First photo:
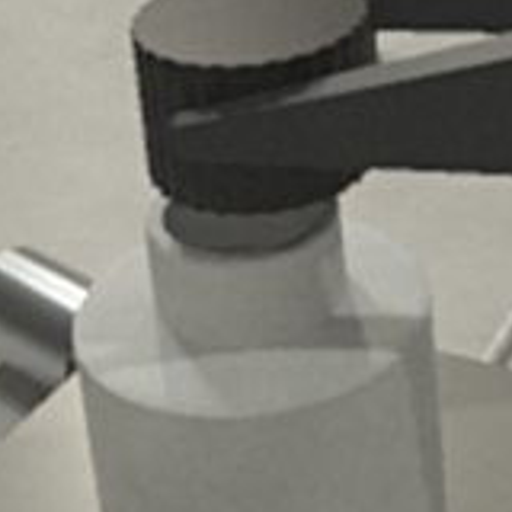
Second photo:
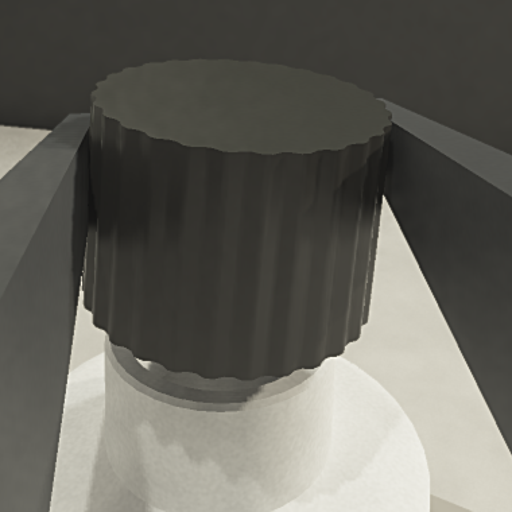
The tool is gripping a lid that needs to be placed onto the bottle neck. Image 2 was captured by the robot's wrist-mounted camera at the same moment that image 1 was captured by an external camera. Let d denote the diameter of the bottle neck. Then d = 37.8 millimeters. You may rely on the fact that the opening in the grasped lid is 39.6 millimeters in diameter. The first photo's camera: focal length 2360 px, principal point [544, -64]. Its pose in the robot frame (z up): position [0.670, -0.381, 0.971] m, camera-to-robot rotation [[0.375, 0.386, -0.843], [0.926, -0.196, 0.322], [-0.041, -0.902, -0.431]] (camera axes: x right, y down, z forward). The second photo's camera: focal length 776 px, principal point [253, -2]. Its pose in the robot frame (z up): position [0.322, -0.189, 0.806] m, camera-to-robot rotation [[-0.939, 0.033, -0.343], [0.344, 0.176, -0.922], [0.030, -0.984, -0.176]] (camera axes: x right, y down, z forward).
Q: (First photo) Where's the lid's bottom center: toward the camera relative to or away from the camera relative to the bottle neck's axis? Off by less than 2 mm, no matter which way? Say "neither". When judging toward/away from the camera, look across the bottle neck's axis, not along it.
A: neither

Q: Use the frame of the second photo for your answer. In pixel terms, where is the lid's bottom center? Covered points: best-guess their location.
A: [226, 286]

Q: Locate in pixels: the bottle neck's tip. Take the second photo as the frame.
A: [221, 327]

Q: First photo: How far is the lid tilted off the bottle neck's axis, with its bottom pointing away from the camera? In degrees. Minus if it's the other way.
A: -3

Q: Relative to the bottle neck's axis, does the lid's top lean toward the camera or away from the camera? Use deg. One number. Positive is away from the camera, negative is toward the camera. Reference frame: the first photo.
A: 3

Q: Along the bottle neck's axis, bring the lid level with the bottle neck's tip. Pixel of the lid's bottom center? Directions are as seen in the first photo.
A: [268, 205]

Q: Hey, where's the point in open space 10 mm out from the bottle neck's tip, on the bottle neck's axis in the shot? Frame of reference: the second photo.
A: [223, 271]

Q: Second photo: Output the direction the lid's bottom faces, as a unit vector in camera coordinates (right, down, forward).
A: [-0.08, 0.98, 0.17]

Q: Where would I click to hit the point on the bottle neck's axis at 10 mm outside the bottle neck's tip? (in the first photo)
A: [236, 164]

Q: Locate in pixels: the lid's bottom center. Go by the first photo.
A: [263, 159]

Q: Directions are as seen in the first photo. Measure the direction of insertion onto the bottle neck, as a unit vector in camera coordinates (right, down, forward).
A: [0.04, 0.90, 0.43]

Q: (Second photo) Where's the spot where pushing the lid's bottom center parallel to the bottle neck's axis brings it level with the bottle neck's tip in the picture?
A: [225, 346]

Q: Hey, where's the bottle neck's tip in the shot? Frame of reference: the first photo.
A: [241, 209]

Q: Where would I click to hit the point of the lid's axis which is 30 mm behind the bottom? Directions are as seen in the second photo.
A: [242, 101]

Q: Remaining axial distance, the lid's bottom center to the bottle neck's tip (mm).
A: 10.4 mm

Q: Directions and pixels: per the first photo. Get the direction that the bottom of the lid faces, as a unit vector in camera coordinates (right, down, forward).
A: [0.04, 0.92, 0.38]
